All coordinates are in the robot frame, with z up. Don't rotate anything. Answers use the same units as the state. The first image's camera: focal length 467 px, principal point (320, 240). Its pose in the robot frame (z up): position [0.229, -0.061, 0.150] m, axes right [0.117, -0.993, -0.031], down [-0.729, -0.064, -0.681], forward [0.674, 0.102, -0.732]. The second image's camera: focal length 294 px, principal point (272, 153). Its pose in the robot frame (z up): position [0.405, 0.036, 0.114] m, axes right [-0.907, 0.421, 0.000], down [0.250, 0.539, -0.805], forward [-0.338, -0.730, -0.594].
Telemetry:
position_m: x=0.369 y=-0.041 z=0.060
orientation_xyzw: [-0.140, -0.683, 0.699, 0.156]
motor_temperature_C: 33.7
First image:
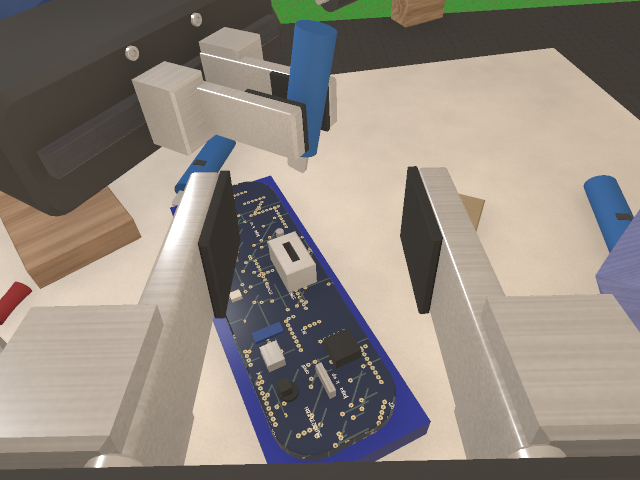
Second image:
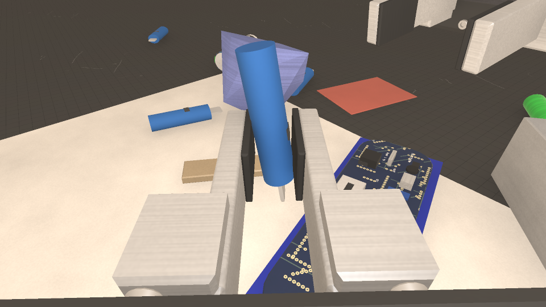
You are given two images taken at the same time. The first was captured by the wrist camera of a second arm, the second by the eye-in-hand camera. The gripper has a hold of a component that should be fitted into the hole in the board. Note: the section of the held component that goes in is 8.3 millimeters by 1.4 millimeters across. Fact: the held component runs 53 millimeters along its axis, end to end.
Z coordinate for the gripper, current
0.060 m
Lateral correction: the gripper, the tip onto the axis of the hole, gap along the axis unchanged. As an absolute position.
x=0.337 y=-0.043 z=0.060
